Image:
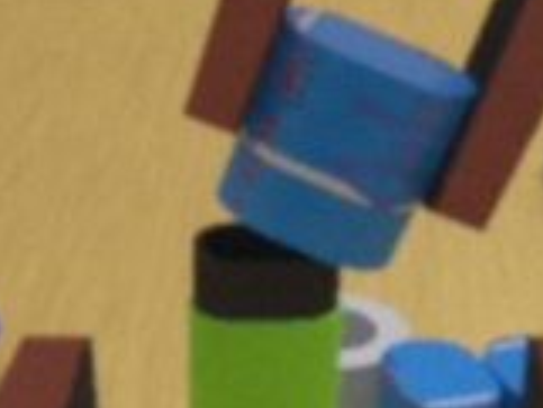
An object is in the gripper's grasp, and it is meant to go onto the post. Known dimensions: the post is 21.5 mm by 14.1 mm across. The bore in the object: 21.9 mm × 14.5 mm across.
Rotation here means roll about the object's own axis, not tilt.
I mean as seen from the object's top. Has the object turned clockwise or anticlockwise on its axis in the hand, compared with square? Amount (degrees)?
Clockwise, 7 deg
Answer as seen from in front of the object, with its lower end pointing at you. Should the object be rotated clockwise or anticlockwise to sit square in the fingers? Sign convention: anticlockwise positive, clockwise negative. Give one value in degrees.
-7
